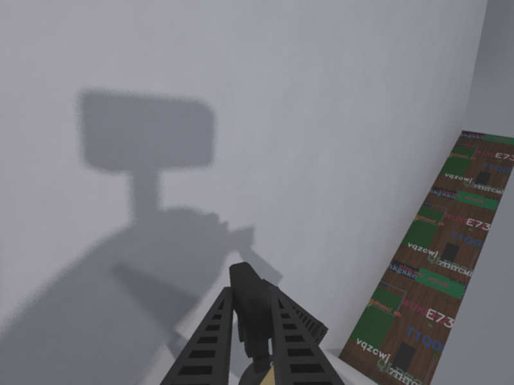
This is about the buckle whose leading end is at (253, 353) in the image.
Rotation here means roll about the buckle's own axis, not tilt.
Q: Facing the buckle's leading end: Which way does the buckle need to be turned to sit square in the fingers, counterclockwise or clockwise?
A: counterclockwise
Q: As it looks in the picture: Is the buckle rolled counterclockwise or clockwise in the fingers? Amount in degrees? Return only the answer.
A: 20 degrees counterclockwise
